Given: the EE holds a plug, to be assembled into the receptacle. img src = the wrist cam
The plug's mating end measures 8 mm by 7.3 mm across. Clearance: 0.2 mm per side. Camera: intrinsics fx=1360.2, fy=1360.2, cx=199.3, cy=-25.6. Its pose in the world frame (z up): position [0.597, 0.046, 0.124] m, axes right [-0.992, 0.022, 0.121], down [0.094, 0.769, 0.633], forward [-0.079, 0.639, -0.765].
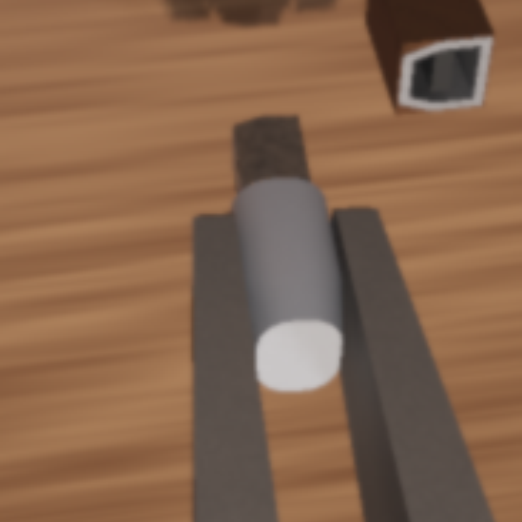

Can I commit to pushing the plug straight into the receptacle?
No. Swing the plug's back end 3° away from the viewer, pivoting on its leading end. Roll it 2° anticlockwise, as seen from its back end. Move the plug 21.6 mm to the right. Then push it straight in.
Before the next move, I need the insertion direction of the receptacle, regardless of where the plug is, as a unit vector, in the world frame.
[0.00, 0.00, -1.00]
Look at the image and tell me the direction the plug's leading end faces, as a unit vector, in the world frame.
[-0.05, 0.05, -1.00]
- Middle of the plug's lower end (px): (264, 140)
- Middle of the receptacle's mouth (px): (444, 76)
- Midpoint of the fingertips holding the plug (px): (280, 245)
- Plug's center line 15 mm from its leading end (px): (280, 239)
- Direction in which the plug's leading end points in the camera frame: [-0.07, -0.60, 0.80]
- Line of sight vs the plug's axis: 44°
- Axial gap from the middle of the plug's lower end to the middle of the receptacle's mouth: 2.4 mm
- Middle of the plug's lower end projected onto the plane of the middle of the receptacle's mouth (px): (261, 125)
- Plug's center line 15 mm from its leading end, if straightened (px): (286, 244)
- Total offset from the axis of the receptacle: 21.6 mm
